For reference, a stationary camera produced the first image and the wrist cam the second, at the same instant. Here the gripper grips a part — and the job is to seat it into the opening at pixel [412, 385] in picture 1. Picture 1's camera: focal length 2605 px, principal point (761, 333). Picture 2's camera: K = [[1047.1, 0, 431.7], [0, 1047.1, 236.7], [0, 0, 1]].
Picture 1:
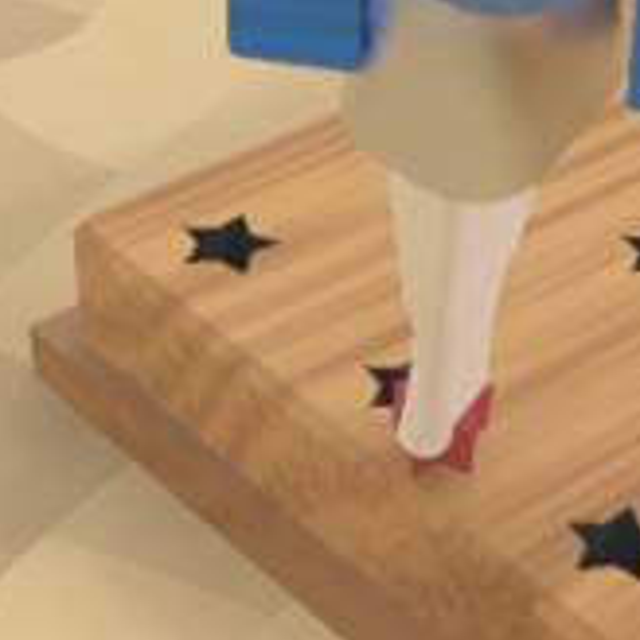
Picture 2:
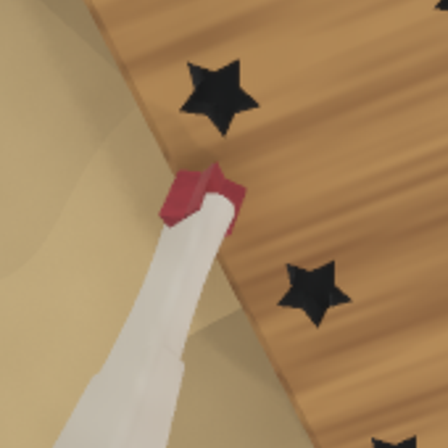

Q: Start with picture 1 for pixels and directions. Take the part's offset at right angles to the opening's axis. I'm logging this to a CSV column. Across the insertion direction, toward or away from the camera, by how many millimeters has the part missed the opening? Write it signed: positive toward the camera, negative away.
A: 11.6
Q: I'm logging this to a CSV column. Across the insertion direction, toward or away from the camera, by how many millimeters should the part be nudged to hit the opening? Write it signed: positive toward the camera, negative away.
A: -11.6
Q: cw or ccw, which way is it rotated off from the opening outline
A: ccw
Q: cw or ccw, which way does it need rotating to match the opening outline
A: cw
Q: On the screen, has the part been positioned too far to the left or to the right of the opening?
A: It has been positioned too far to the right.
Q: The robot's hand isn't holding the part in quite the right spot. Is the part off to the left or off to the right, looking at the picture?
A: It's off to the right.
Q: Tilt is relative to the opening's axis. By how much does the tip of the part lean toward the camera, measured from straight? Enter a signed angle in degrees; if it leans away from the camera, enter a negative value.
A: -22°
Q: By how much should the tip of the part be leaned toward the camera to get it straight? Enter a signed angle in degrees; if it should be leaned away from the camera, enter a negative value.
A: 22°
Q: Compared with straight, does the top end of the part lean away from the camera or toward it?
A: toward
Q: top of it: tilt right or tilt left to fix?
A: left
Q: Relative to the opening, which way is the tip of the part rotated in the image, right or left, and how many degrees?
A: Left, 2 degrees
